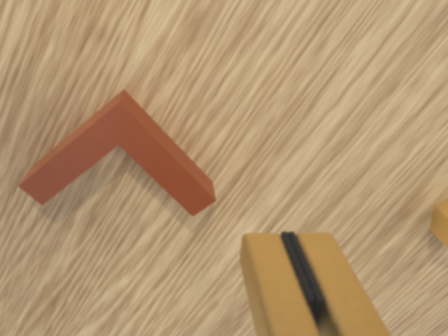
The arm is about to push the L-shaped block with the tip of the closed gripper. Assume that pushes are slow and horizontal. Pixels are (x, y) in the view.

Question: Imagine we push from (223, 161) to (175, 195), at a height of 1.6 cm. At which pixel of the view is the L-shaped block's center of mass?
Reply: (121, 155)

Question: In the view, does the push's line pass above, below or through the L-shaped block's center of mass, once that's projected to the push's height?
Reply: Below it

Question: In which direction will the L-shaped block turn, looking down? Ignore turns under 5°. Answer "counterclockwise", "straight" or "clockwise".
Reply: clockwise
